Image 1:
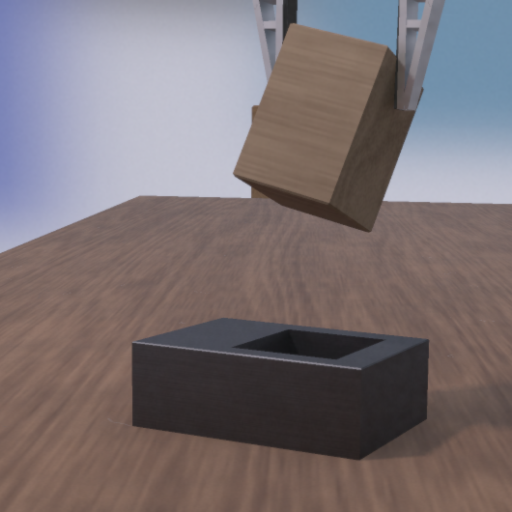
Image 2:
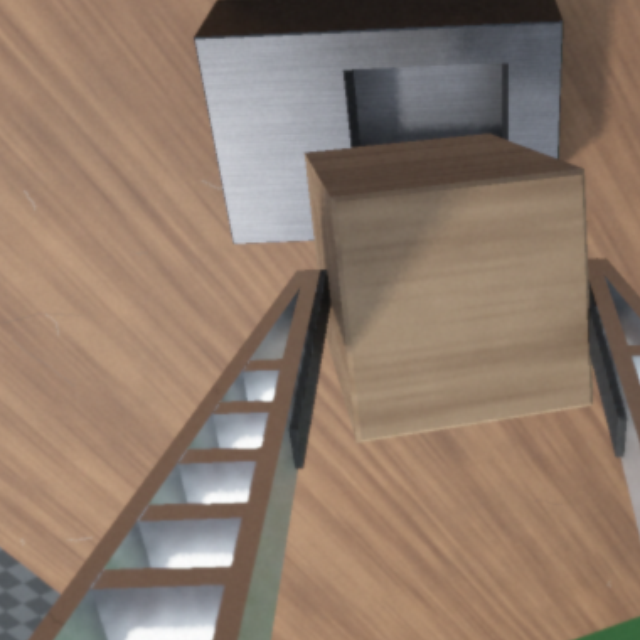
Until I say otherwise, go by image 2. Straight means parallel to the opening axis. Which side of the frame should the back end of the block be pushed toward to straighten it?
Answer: Left
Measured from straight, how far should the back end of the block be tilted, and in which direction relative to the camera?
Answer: 20°, away from the camera
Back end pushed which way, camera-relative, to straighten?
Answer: Away from the camera.
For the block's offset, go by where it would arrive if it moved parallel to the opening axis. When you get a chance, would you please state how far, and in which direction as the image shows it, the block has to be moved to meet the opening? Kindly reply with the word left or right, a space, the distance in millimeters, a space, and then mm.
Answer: right 4.9 mm
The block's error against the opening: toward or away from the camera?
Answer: Toward
